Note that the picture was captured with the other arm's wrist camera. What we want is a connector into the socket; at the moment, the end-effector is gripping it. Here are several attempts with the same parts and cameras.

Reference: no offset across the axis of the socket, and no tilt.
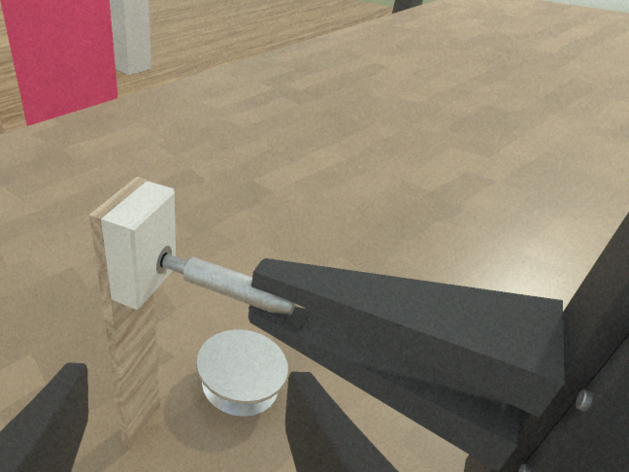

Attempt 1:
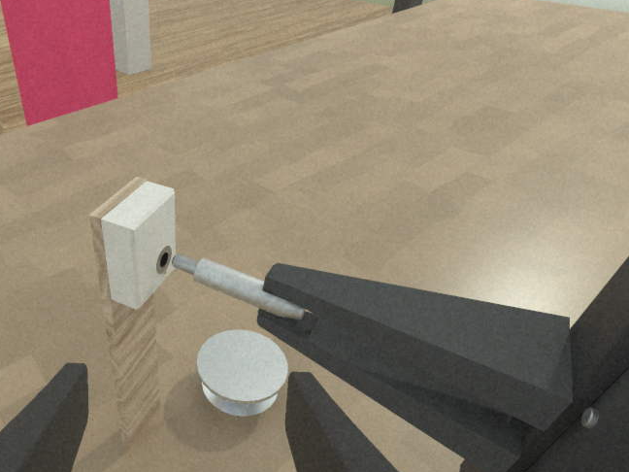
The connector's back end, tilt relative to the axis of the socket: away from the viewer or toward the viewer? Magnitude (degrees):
away, 2°
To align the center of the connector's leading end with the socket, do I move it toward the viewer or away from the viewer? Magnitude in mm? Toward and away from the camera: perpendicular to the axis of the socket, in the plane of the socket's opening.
toward, 1.2 mm
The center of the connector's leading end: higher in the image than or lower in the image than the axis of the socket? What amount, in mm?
higher, 1.4 mm
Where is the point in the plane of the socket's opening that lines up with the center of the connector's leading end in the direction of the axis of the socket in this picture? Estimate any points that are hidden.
(166, 257)

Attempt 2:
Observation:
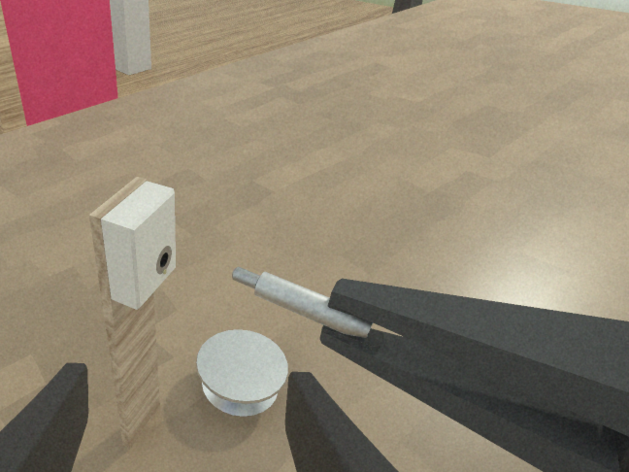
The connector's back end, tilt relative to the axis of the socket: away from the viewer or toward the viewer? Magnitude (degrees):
toward, 1°
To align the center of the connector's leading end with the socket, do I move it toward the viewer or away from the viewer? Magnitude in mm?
toward, 9.6 mm
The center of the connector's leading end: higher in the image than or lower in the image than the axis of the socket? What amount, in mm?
higher, 4.3 mm
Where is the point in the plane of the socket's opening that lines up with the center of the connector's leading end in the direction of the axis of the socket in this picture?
(177, 252)

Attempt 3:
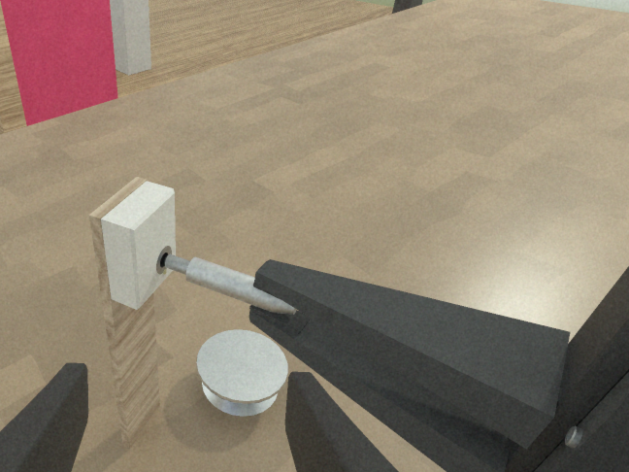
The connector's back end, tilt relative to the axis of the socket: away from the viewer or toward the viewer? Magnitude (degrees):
away, 1°
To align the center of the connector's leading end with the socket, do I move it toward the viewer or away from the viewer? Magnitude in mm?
toward, 0.1 mm
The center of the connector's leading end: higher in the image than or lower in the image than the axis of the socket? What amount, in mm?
higher, 0.2 mm
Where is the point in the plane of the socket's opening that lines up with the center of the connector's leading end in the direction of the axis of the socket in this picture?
(164, 259)
